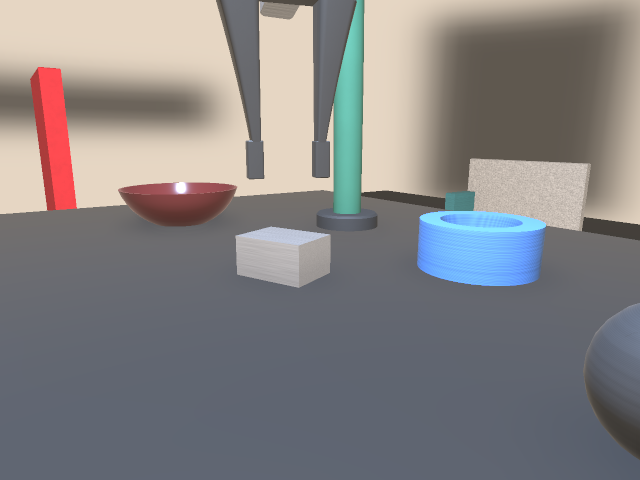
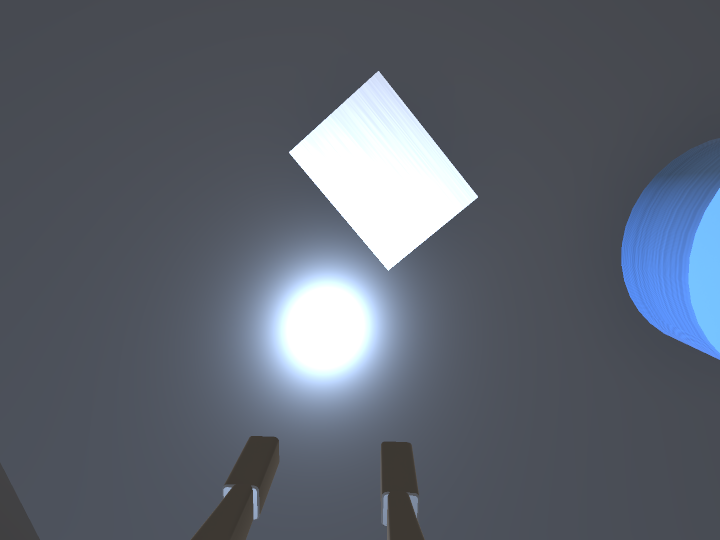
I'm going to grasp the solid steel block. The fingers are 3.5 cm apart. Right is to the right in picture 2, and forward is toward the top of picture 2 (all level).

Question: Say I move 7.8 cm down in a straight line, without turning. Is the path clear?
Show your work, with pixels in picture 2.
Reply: Path of the gripper's tip: (329, 452) to (346, 361)
Height above the table: 9.8 cm to 2.0 cm
Nothing is in the way.
Answer: Yes.
